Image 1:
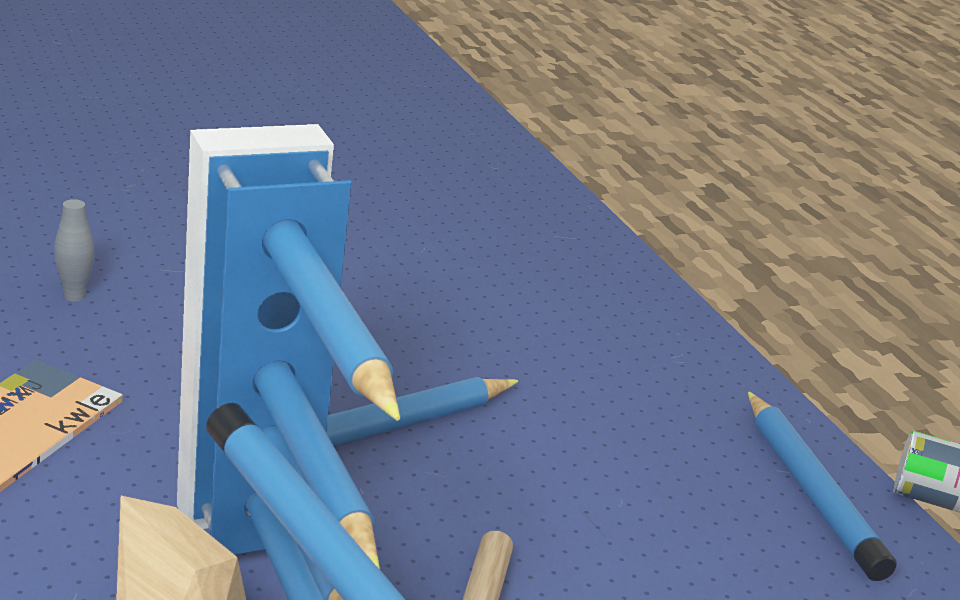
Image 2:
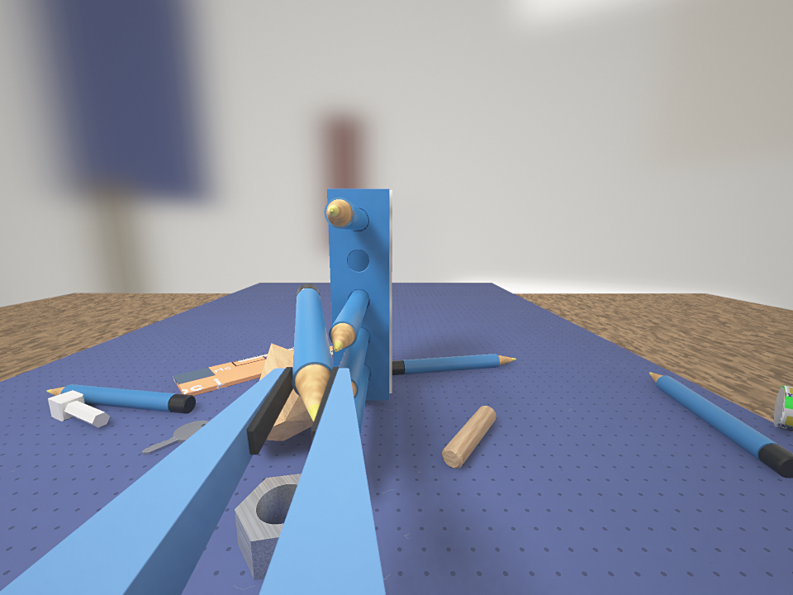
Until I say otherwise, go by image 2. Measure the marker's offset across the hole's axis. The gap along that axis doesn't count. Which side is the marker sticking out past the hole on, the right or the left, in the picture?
left
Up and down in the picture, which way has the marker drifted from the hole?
Down
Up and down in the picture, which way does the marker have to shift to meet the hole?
Up
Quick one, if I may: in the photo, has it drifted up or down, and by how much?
Down, 19.3 mm
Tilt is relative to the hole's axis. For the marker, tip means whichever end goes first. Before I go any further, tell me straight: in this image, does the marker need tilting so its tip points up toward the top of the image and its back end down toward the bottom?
No
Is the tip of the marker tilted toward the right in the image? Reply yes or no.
no
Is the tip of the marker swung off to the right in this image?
No.
